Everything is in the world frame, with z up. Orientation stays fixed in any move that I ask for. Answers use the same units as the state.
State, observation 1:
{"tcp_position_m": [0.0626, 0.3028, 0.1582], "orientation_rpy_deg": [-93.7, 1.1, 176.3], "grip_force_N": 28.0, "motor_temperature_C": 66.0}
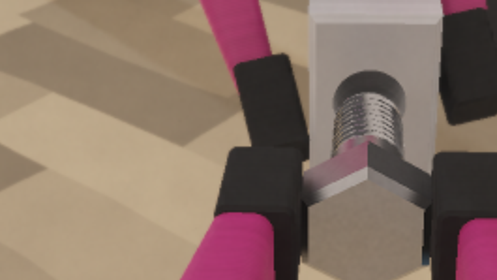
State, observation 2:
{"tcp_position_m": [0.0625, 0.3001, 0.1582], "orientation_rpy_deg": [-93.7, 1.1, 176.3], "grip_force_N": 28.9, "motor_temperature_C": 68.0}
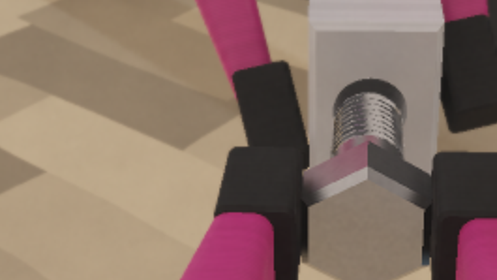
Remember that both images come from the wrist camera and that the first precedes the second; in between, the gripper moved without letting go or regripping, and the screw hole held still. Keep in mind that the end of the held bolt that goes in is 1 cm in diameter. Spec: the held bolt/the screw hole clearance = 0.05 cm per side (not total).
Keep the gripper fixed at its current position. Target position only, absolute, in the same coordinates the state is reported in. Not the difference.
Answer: [0.0625, 0.3001, 0.1582]

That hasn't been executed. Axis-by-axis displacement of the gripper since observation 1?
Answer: [-0.0001, -0.0027, 0.0000]
